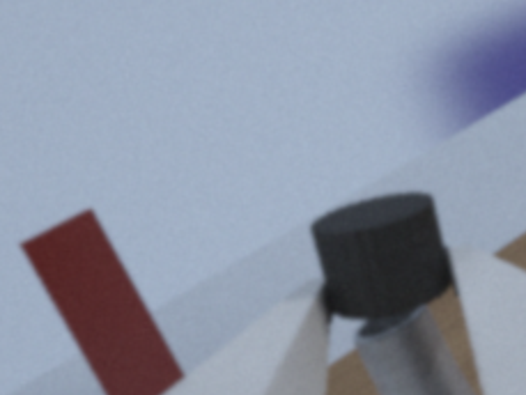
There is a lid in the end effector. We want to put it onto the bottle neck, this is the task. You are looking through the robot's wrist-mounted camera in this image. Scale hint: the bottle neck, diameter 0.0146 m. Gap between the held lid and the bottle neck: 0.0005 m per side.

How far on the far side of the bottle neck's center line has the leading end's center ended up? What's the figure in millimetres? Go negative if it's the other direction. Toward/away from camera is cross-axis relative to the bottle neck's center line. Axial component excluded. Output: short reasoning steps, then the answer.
Leading end at (392, 294), bottle neck at (388, 319)
Gap along the axis ≈ 5.1 mm
Pushed straight on, it lands at (405, 320)
Its miss has a component of 8.4 px towards the camera
Scale that way ≈ 1.8 px/mm
Offset = 8.4 / 1.8 = 4.7 mm
Answer: -4.7
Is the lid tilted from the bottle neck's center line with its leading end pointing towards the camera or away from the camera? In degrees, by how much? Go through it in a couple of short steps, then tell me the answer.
Leading end at (392, 294)
10 mm back along its center line: (378, 239)
If it were straight, that would be at (366, 243)
The difference has a component of 0.7 px towards the camera
At about 1.3 px/mm, that's 0.7 / 1.3 = 0.5 mm
Its rear end leans asin(0.5 / 10) = 3° that way, so its leading end points away from the camera
Answer: 3° away
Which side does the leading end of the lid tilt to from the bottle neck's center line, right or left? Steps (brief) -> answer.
Leading end at (392, 294)
10 mm back along its center line: (378, 239)
If it were straight, that would be at (366, 243)
The difference has a component of 12.3 px right
At about 5.95 px/mm, that's 12.3 / 5.95 = 2.1 mm
Its rear end leans asin(2.1 / 10) = 12° that way, so its leading end points left
Answer: Left
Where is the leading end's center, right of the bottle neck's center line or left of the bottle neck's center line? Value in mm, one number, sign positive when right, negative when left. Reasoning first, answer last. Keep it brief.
Leading end at (392, 294), bottle neck at (388, 319)
Gap along the axis ≈ 5.1 mm
Pushed straight on, it lands at (405, 320)
Its miss has a component of 14.8 px right
Scale that way ≈ 5.76 px/mm
Offset = 14.8 / 5.76 = 2.6 mm
Answer: 2.6
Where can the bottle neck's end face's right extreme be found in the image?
(424, 300)
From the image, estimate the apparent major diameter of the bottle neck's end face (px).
83
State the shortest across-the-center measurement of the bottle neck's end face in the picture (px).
25
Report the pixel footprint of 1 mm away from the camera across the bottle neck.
1.7
